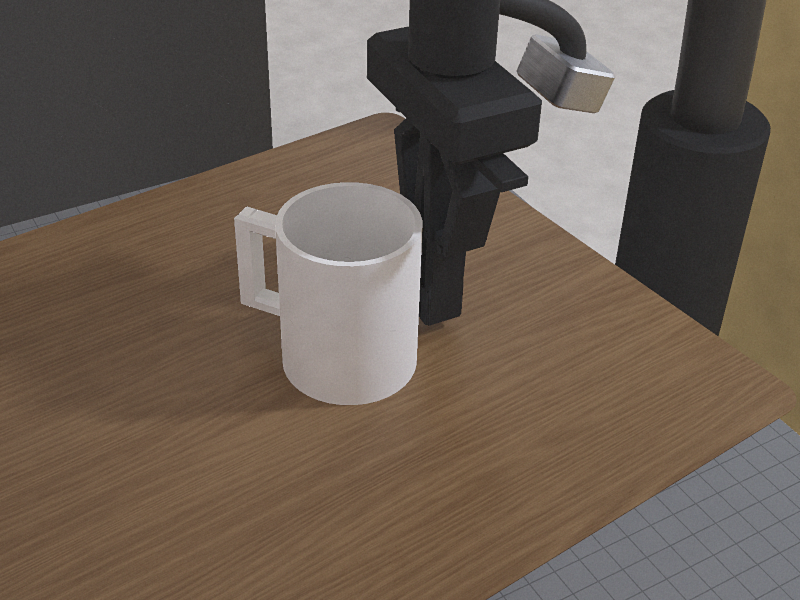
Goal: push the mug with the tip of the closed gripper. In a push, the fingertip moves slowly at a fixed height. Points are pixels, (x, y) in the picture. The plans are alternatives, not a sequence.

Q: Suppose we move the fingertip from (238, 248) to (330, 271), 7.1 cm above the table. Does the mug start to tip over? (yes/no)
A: no

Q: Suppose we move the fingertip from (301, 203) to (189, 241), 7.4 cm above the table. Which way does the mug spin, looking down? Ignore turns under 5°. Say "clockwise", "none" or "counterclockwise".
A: counterclockwise

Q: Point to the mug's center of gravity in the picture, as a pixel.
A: (338, 299)

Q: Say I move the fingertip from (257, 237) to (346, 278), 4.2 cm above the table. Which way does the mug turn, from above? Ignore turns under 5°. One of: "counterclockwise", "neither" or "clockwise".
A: clockwise

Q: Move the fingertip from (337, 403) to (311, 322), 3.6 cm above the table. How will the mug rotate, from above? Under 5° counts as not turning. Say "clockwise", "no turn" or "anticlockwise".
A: clockwise
